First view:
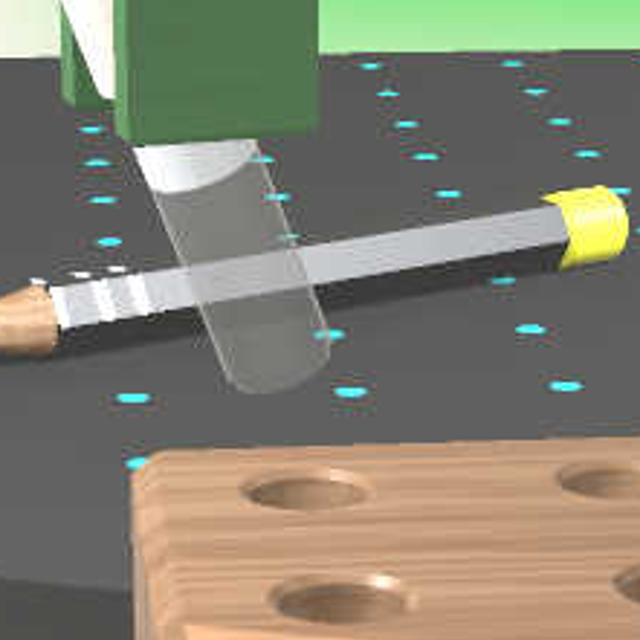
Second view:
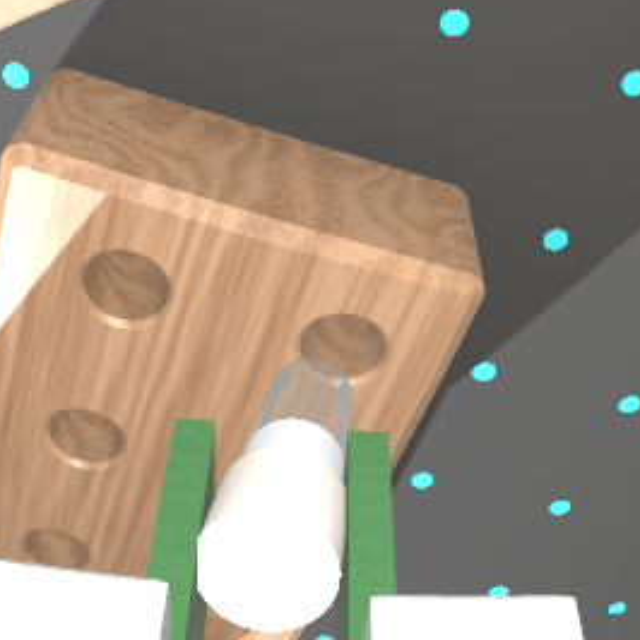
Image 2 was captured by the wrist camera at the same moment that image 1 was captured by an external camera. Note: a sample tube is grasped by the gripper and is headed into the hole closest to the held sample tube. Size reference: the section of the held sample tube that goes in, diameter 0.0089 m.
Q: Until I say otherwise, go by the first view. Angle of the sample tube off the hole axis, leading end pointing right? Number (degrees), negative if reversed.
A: 19

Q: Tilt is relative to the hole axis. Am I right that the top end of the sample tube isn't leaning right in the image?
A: Yes

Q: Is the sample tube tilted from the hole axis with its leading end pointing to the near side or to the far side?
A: Far side

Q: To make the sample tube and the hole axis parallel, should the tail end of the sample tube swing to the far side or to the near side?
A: Far side

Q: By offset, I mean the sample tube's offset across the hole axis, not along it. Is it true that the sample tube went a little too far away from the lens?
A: No

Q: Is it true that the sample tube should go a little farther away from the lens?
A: Yes
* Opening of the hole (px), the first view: (308, 488)
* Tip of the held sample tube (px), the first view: (282, 366)
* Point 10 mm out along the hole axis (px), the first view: (307, 371)
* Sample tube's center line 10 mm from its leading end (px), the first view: (240, 259)
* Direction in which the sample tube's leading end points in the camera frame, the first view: [0.31, 0.80, 0.52]
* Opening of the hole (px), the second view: (342, 351)
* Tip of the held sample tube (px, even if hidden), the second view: (312, 394)
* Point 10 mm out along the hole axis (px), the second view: (342, 408)
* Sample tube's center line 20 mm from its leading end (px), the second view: (292, 469)
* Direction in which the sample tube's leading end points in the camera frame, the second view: [0.05, -0.02, 1.00]
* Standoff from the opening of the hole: 11.7 mm
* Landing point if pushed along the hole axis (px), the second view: (315, 327)
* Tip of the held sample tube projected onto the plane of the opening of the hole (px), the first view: (283, 505)

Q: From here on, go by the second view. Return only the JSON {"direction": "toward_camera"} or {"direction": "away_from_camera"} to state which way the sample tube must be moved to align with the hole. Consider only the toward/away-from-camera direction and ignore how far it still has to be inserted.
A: {"direction": "away_from_camera"}

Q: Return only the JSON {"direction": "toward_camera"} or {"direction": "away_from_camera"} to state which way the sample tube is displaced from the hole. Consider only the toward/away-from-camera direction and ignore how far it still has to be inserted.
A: {"direction": "toward_camera"}

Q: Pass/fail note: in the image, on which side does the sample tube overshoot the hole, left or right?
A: Left

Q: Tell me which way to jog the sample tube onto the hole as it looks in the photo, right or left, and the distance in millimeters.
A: Right, 3.2 millimeters
